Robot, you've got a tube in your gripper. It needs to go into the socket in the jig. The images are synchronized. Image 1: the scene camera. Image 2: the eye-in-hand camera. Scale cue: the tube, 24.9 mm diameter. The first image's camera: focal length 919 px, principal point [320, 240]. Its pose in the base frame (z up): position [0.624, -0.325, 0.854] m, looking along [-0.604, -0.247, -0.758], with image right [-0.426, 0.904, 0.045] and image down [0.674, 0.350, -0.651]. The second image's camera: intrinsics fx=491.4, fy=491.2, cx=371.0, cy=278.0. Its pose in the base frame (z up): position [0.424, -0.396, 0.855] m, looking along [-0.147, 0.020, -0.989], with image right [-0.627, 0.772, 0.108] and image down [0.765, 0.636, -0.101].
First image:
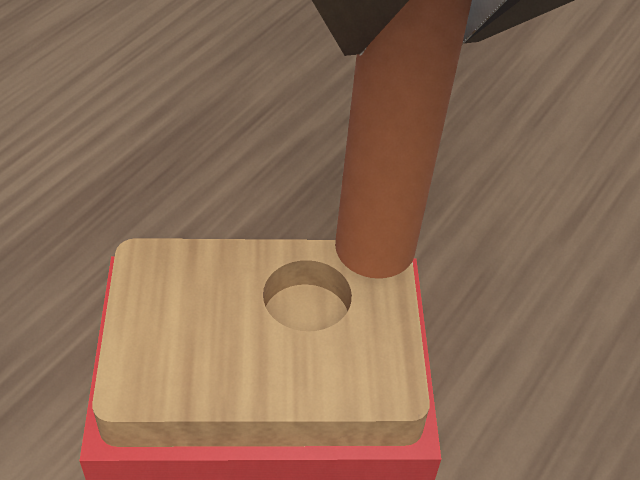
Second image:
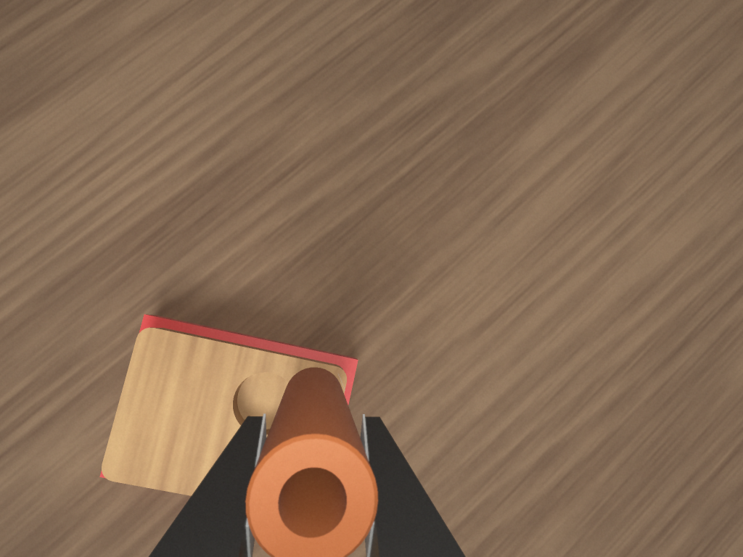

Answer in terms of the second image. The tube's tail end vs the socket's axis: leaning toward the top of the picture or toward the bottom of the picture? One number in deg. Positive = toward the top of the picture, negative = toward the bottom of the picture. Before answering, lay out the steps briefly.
Tip at [313, 396]
50 mm back along its center line: [313, 421]
If it were straight, that would be at [312, 417]
The difference has a component of 4.6 px toward the bottom of the picture
At about 3.12 px/mm, that's 4.6 / 3.12 = 1.5 mm
Its tail end leans asin(1.5 / 50) = 2° that way, so its tip points toward the top of the picture
Final answer: -2

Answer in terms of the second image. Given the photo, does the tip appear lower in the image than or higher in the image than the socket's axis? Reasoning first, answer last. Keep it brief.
Tip at [313, 396], socket at [264, 403]
Gap along the axis ≈ 13.0 mm
Pushed straight in, it lands at [314, 392]
Its miss has a component of 10.0 px toward the top of the picture
Scale that way ≈ 2.25 px/mm
Offset = 10.0 / 2.25 = 4.4 mm
Final answer: higher

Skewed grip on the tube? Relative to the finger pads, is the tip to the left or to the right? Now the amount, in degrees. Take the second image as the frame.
0°

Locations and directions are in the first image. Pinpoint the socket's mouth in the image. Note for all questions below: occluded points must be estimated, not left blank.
[307, 294]

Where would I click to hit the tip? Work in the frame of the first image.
[375, 246]

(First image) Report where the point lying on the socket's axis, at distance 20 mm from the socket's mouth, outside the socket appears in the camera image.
[309, 253]

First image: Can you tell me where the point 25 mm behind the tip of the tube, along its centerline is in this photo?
[384, 191]

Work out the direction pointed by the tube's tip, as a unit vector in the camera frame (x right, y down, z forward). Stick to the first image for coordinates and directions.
[-0.06, 0.63, 0.77]

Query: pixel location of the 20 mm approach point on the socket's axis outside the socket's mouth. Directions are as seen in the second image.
[259, 410]

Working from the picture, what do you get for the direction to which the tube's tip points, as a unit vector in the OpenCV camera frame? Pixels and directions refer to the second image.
[-0.11, 0.07, 0.99]

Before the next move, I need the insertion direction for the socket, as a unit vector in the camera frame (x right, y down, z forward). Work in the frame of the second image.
[-0.11, 0.10, 0.99]

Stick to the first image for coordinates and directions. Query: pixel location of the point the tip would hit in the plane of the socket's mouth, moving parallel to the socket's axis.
[371, 272]

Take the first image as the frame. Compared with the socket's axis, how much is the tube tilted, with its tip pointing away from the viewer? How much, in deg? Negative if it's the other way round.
1
